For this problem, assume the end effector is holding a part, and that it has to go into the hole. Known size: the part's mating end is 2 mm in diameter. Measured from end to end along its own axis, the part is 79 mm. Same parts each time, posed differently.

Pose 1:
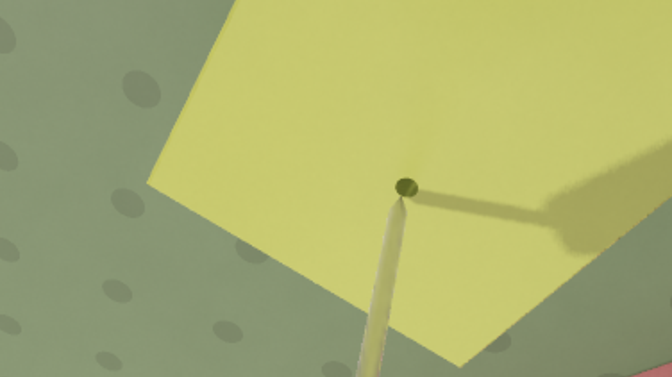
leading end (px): (400, 197)

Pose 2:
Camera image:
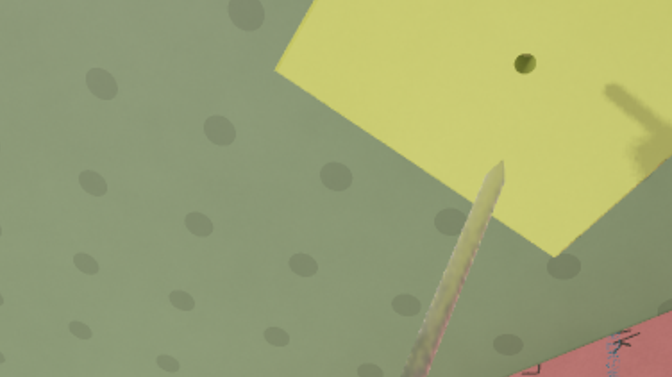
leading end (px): (502, 161)

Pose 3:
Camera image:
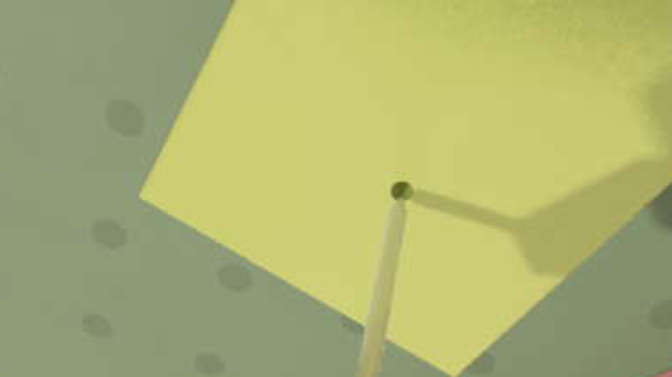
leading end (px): (400, 197)

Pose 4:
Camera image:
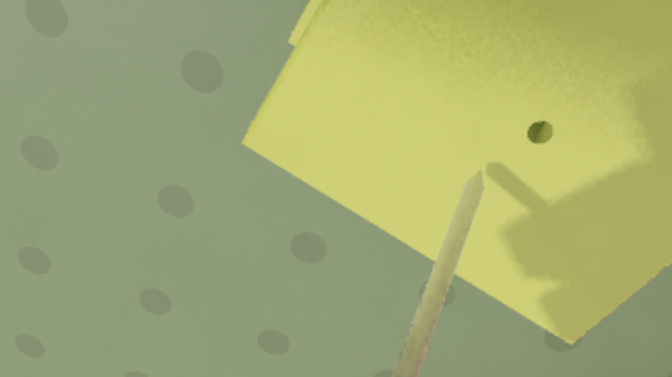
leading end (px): (480, 170)

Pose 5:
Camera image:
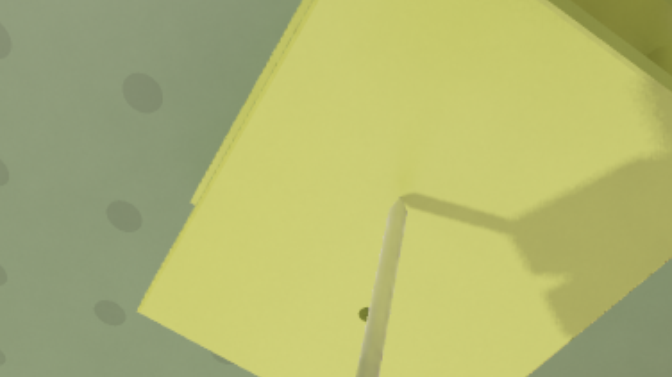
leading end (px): (400, 197)

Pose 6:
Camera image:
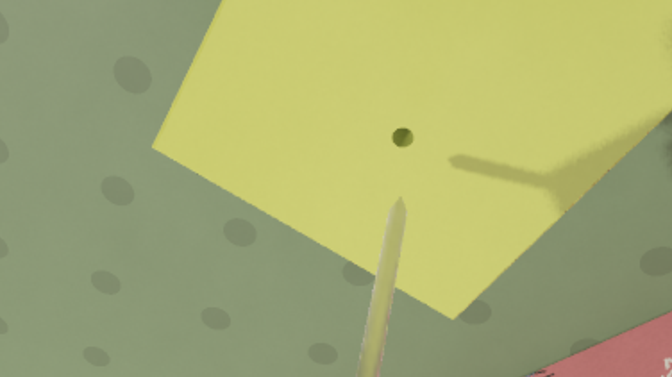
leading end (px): (400, 197)

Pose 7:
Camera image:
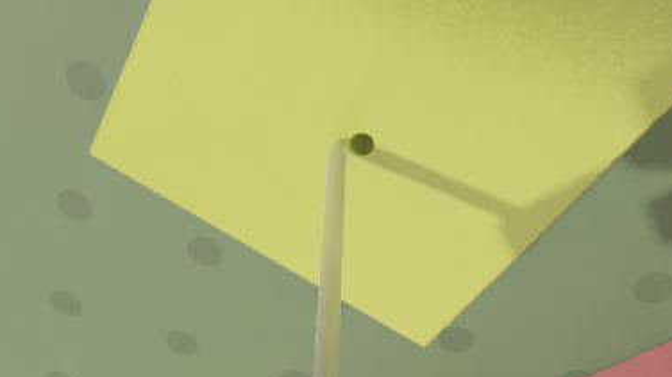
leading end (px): (337, 140)

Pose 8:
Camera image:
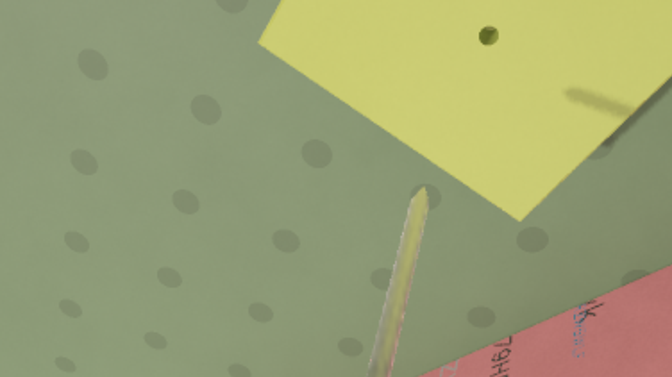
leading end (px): (423, 188)
